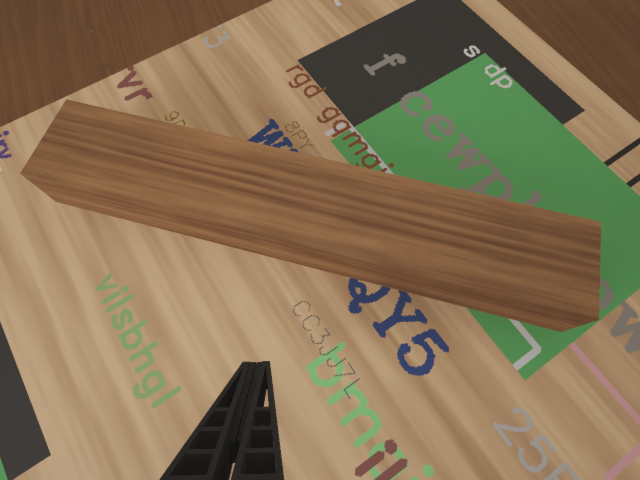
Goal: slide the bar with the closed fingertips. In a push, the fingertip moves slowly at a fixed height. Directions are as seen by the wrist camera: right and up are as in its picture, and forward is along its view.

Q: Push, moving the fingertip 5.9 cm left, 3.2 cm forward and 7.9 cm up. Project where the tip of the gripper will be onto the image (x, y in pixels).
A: (130, 165)

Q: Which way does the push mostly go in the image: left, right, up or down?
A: up

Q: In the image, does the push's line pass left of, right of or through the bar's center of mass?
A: Left of it

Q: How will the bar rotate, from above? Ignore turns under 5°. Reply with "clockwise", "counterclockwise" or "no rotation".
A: clockwise
